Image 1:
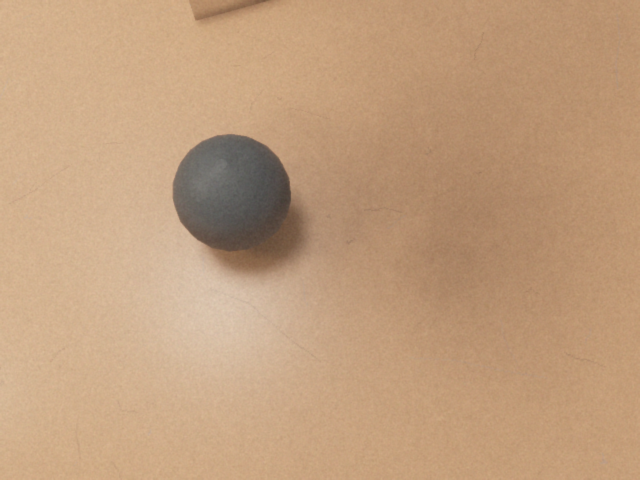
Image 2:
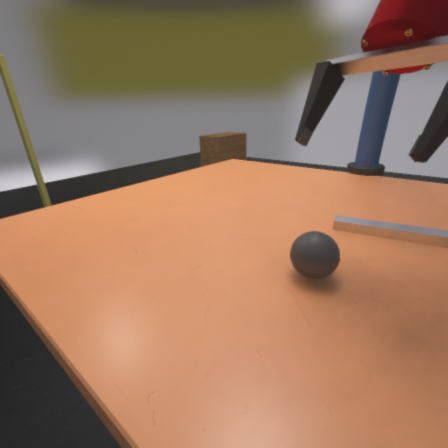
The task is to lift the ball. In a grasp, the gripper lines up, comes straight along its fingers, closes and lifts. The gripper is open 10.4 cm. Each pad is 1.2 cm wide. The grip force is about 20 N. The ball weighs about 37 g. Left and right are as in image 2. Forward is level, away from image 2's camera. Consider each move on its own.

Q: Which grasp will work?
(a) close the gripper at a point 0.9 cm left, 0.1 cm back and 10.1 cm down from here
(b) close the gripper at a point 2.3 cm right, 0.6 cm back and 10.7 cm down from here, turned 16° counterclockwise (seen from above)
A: (a)

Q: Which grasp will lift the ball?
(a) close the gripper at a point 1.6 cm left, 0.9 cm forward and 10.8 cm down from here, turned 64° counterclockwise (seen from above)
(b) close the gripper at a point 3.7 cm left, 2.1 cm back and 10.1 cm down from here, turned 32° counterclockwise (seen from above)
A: (a)

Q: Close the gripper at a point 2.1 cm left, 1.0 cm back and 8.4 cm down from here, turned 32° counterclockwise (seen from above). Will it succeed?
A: No

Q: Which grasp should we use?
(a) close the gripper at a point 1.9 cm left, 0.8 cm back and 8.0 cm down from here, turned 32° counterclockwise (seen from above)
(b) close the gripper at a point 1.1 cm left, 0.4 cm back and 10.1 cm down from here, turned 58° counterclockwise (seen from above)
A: (b)
